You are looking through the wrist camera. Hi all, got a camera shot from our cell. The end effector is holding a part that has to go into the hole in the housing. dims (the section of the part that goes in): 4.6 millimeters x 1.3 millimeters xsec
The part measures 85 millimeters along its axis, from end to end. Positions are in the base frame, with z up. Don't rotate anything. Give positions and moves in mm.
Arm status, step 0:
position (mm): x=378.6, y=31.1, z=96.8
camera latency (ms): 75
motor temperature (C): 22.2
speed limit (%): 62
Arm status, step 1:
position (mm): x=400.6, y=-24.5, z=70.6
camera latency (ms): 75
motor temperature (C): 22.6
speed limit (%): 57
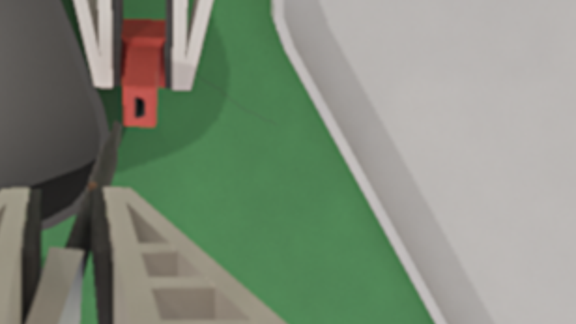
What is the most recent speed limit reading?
57%

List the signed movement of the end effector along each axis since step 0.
x=22.0, y=-55.6, z=-26.2

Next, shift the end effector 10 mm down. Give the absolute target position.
x=400.6, y=-24.5, z=60.6
